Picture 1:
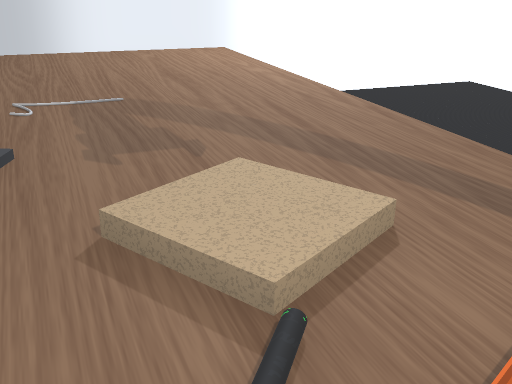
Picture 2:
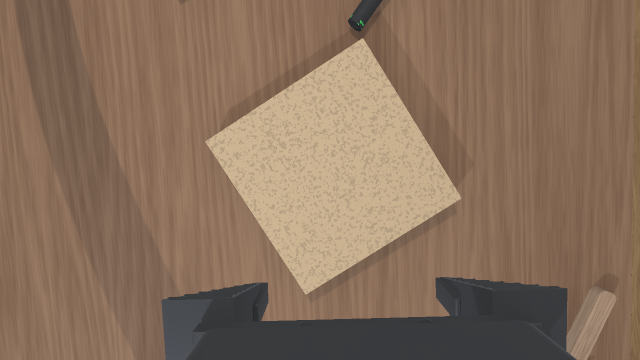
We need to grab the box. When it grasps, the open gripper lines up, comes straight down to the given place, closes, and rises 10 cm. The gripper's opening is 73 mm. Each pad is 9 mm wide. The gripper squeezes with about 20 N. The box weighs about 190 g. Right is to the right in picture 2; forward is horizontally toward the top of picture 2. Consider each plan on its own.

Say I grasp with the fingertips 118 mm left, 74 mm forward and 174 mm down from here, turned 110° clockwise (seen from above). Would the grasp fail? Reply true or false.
true

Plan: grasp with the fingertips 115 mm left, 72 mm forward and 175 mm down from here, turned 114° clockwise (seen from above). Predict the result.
It slips out as the fingers close.

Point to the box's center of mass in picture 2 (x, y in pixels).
[333, 169]
